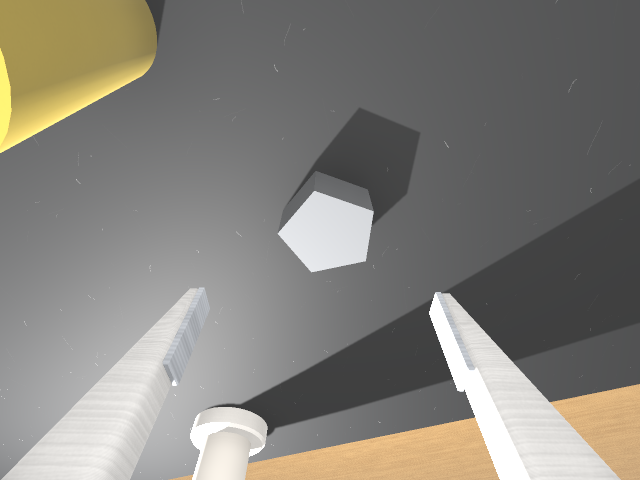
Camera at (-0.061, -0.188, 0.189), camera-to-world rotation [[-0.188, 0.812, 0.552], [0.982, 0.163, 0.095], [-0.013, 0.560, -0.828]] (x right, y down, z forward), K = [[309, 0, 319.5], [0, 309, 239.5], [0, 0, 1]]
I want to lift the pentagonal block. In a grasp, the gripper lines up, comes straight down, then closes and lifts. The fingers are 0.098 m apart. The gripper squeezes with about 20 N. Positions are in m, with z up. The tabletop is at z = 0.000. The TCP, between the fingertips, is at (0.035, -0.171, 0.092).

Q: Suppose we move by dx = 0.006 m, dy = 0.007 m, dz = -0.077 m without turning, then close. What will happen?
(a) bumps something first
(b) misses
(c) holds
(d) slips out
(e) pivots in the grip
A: c

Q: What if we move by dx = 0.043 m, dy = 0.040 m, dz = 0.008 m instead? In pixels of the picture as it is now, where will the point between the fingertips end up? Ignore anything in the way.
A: (380, 383)

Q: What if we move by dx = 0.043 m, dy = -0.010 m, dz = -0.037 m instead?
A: (291, 304)

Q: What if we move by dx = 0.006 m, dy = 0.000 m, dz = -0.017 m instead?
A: (317, 283)

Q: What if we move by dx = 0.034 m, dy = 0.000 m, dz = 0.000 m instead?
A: (306, 348)
